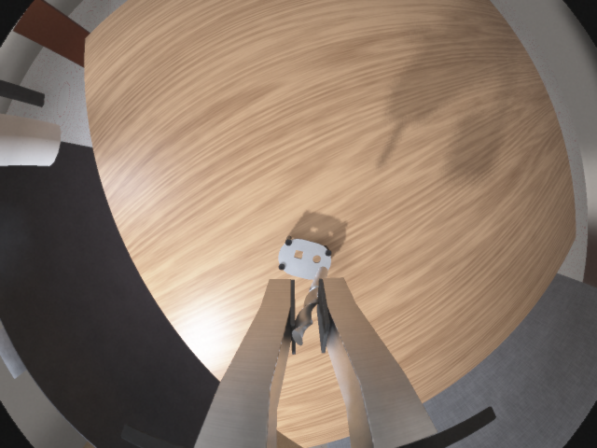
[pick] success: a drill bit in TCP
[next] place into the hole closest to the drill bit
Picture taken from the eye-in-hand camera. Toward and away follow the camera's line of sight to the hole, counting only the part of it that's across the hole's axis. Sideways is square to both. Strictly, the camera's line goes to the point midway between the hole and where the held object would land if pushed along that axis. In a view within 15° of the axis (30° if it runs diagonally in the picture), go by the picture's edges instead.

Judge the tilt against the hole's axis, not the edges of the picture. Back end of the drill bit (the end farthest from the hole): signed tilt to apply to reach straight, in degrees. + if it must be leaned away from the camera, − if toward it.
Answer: 5.2°
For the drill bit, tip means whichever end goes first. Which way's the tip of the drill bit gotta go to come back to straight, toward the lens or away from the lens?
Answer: Toward
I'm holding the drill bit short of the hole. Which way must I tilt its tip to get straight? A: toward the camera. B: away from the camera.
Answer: A
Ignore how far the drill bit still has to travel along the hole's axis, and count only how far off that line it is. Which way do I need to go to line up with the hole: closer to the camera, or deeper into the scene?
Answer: Deeper into the scene.
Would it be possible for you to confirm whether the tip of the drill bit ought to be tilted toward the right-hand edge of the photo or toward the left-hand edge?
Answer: It ought to be tilted toward the left-hand edge.
